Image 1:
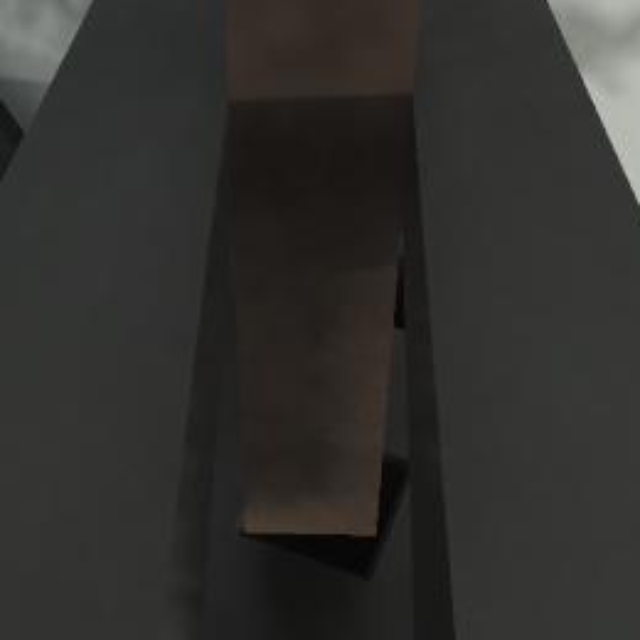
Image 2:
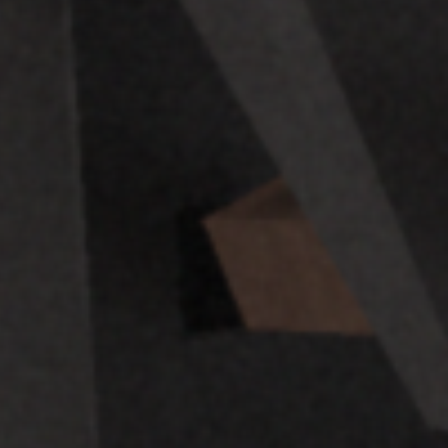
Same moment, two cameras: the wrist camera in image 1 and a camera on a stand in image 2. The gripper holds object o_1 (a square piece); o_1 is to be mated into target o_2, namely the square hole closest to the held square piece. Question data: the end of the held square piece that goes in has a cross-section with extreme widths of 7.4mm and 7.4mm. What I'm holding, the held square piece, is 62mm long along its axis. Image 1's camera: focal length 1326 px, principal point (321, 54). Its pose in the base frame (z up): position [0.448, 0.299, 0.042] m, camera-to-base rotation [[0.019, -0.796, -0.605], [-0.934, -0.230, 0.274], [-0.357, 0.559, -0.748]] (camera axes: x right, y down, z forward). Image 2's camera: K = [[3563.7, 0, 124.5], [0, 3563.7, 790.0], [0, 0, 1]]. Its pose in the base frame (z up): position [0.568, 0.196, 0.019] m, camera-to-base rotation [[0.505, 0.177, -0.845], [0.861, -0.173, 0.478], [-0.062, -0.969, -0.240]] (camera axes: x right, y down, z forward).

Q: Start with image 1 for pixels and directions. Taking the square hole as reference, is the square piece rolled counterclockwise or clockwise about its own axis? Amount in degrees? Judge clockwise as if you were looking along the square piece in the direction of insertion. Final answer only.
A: 20° counterclockwise

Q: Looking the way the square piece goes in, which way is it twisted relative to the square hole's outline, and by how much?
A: Counterclockwise, 20°

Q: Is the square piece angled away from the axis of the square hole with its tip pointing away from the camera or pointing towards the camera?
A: Away

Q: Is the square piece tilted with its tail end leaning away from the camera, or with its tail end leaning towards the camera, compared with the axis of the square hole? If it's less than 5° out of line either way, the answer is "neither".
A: neither

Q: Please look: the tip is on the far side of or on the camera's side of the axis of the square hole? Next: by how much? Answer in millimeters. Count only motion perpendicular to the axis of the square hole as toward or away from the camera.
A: 0.9 mm to the camera's side

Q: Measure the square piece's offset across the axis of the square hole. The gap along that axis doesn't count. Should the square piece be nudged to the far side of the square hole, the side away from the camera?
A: Yes

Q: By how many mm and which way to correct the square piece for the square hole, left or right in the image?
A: 0.9 mm right

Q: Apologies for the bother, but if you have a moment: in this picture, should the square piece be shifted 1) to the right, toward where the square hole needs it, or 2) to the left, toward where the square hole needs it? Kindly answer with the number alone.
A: 1
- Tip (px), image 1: (311, 478)
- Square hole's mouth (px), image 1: (326, 496)
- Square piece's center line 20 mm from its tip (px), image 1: (316, 248)
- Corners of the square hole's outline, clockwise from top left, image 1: (290, 426), (407, 465), (365, 573), (240, 528)
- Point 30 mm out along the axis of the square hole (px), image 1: (339, 113)
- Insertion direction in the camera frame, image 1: [-0.02, 0.80, 0.60]
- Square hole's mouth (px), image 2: (237, 265)
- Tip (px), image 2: (270, 248)
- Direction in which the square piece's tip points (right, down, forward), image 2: [-0.49, -0.13, 0.86]
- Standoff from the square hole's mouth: 3.1 mm
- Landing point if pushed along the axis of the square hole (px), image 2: (243, 245)
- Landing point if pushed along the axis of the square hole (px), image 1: (310, 509)
